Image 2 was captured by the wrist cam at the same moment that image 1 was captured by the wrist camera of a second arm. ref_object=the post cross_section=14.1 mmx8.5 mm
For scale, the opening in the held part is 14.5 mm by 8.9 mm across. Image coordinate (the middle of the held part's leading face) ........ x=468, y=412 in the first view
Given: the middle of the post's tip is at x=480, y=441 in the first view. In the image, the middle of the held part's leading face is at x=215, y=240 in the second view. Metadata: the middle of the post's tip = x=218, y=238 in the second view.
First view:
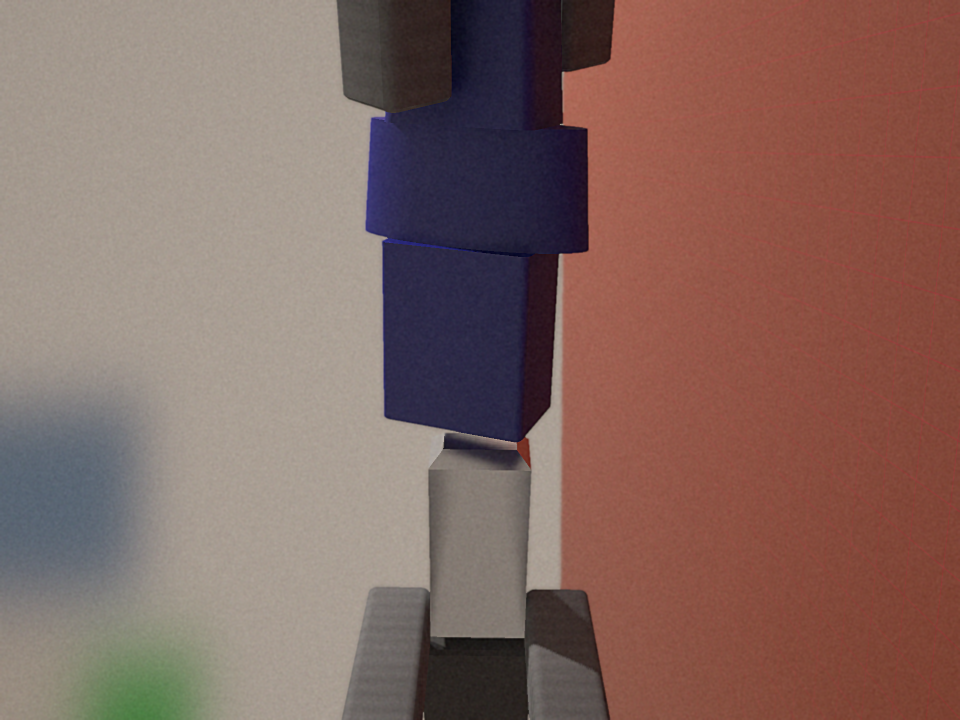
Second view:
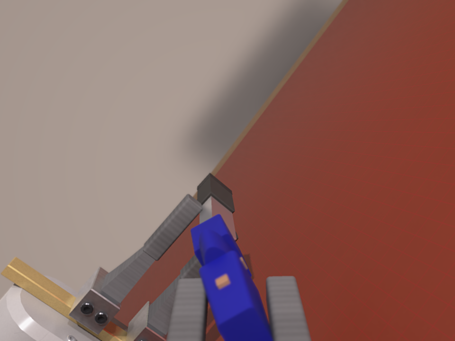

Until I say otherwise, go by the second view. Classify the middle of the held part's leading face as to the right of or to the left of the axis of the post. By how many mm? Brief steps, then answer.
Leading end at x=215, y=240, post at x=218, y=238
Gap along the axis ≈ 4.4 mm
Pushed straight on, it lands at x=215, y=236
Its miss has a component of 2.5 px to the left
Scale that way ≈ 2.34 px/mm
Offset = 2.5 / 2.34 = 1.1 mm
Final answer: left, 1.1 mm

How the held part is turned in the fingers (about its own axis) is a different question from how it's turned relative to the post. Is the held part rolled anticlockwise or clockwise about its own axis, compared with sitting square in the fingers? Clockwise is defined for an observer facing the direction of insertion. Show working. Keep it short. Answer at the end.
Across its leading end, its midline runs from x=200, y=248 to x=230, y=232
Square in the fingers, that would run from x=198, y=242 to x=232, y=239
So it's rolled about 26° anticlockwise
Final answer: anticlockwise

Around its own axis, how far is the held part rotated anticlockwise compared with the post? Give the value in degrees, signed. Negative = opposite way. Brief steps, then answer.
Across its leading end, its midline runs from x=200, y=248 to x=230, y=232
Matched to the post, that would run from x=204, y=253 to x=226, y=228
So it's rolled about 21° clockwise
Final answer: -21

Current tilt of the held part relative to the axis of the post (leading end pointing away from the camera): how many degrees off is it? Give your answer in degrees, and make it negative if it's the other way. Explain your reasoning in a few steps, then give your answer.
If it were straight, the held part would be seen about 26° from end-on
It's seen about 22° from end-on
Its tail end leans 26 - 22 = 4° nearer to the camera, so its leading end points further from the camera
Final answer: +4

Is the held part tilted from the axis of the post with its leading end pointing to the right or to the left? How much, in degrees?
left, 6°

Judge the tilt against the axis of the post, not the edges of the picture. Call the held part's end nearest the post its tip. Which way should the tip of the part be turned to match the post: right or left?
Right

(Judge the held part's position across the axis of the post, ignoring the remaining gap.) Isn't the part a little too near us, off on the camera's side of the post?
Yes
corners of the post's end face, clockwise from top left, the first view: x=444, y=432, x=516, y=433, x=517, y=450, x=443, y=449
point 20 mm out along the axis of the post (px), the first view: x=482, y=308
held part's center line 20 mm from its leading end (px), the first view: x=472, y=269
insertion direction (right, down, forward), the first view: [-0.01, 0.90, 0.44]
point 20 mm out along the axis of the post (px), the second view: x=219, y=261
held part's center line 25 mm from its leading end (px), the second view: x=223, y=265
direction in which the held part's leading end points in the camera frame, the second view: [-0.14, -0.20, 0.97]
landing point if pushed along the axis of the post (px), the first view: x=468, y=440
